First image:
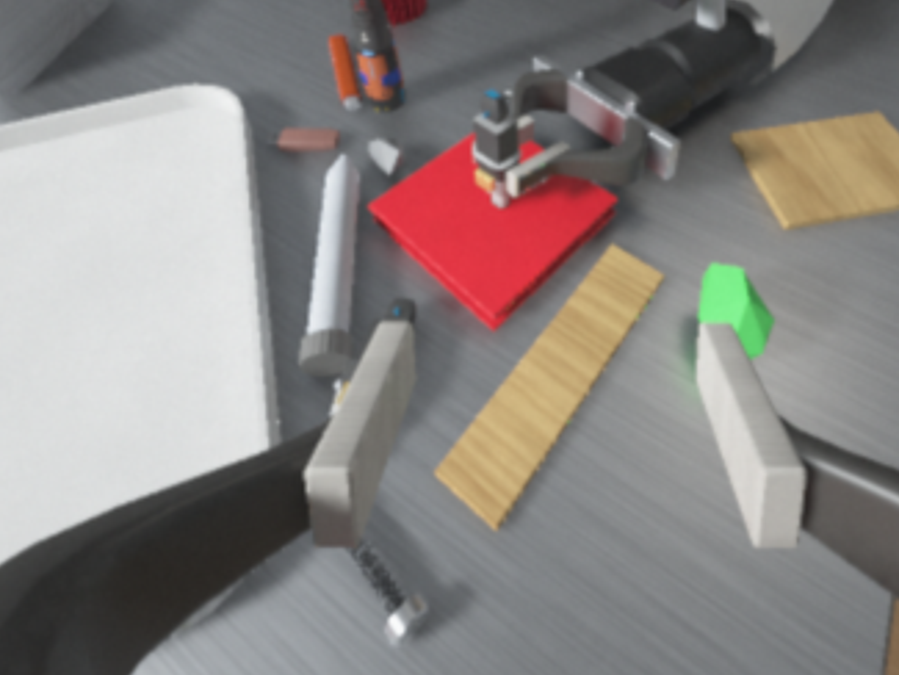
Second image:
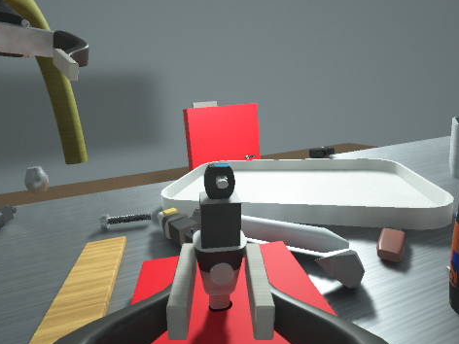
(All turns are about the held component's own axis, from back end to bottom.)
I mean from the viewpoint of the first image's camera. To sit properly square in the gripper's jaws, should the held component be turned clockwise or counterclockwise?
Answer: clockwise

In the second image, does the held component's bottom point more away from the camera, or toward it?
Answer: away

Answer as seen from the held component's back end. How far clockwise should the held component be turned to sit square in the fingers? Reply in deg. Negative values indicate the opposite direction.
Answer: 7
